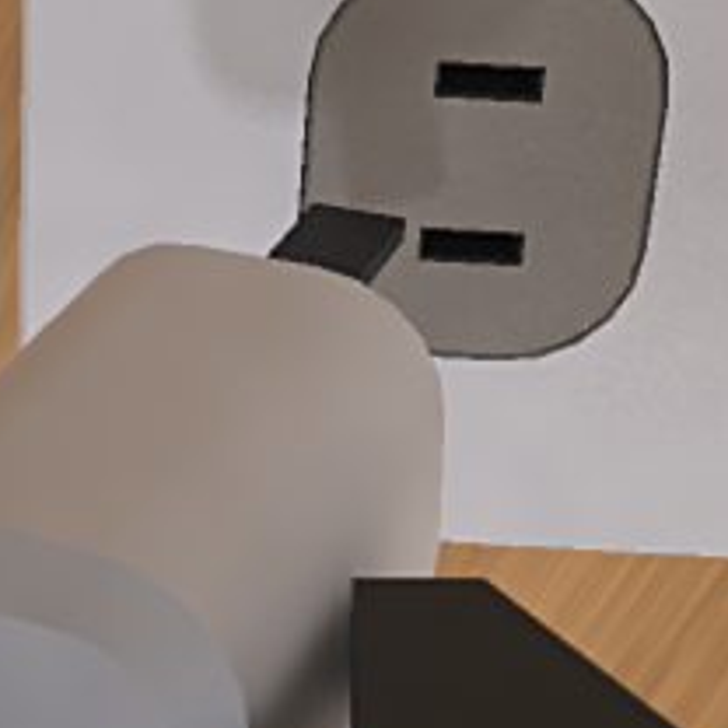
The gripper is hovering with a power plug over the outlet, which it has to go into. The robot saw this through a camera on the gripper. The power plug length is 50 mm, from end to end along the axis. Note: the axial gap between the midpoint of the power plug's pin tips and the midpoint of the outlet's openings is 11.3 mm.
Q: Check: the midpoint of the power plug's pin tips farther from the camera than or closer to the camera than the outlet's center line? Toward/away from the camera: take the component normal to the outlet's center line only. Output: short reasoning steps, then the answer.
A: Tip at [358, 304], outlet at [480, 165]
Gap along the axis ≈ 11.3 mm
Pushed straight in, it lands at [354, 229]
Its miss has a component of 48.0 px farther from the camera
Scale that way ≈ 12.79 px/mm
Offset = 48.0 / 12.79 = 3.8 mm
Final answer: Farther
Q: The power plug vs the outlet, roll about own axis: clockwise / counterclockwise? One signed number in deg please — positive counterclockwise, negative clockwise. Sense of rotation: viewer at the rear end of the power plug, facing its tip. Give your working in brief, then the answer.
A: Across its tip, its midline runs from [314, 296] to [404, 313]
Matched to the outlet, that would run from [314, 293] to [403, 315]
So it's rolled about 3° counterclockwise
Final answer: 3
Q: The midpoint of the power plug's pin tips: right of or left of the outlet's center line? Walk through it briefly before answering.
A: Tip at [358, 304], outlet at [480, 165]
Gap along the axis ≈ 11.3 mm
Pushed straight in, it lands at [354, 229]
Its miss has a component of 132.3 px left
Scale that way ≈ 14.2 px/mm
Offset = 132.3 / 14.2 = 9.3 mm
Final answer: Left
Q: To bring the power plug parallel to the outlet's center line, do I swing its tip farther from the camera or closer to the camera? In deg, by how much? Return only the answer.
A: 3 degrees closer
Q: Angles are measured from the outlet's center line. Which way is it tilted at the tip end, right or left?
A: right
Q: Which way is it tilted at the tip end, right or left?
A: right
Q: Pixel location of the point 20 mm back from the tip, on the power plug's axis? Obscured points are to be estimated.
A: [244, 456]
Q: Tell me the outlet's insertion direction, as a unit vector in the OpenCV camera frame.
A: [0.01, -0.40, 0.92]
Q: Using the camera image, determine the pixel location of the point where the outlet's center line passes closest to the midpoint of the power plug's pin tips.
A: [494, 237]
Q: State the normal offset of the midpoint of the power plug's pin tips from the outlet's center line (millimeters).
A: 10.0
